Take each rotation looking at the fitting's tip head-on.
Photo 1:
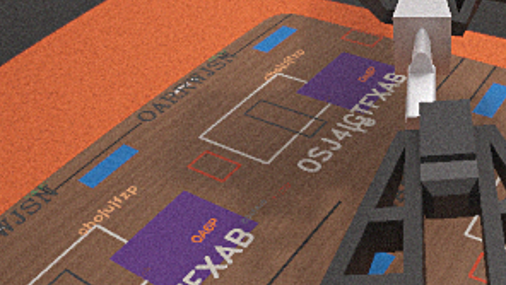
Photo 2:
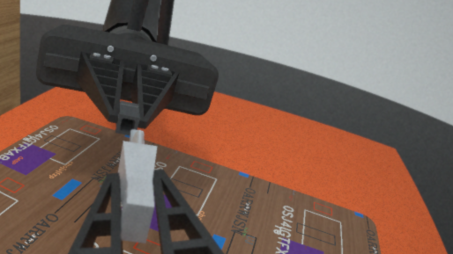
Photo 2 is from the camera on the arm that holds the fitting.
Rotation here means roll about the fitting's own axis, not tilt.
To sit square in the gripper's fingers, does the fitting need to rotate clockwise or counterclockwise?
clockwise
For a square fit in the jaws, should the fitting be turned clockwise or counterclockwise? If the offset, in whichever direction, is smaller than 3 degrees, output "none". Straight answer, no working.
clockwise
